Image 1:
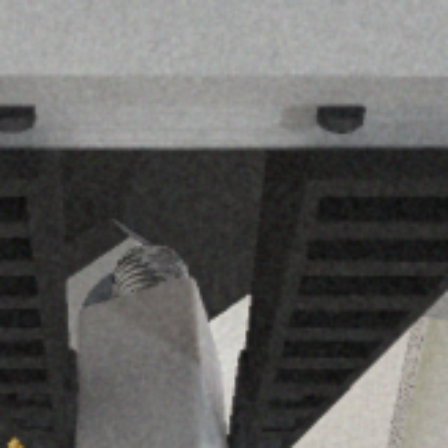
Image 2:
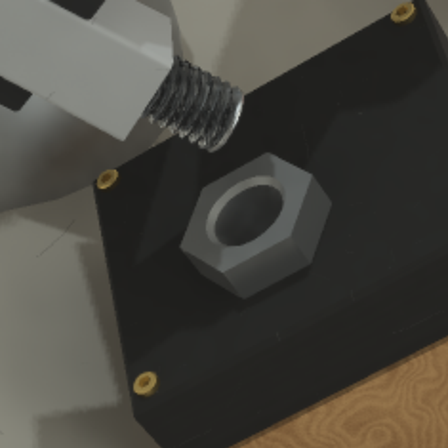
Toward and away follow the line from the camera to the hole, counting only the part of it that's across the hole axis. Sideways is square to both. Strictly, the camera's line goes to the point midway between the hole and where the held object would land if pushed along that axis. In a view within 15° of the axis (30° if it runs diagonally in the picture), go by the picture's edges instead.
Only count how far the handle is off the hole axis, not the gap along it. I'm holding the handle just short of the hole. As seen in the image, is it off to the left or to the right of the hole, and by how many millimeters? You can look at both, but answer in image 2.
To the right, 8.5 mm
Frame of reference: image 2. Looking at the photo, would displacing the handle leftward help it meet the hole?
Yes
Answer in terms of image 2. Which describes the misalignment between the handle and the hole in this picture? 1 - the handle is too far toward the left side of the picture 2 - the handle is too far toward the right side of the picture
2
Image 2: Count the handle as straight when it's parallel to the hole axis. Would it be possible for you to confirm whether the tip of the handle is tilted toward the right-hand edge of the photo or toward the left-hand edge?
It is tilted toward the right-hand edge.
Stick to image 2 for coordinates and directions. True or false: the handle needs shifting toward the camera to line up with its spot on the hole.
True
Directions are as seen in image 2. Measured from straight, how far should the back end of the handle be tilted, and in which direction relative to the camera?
16.5°, toward the camera
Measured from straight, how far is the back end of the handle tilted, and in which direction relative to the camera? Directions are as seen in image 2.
16.5°, away from the camera
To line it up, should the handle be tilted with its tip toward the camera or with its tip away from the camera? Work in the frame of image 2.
Tilt it 16.5° with its tip away from the camera.
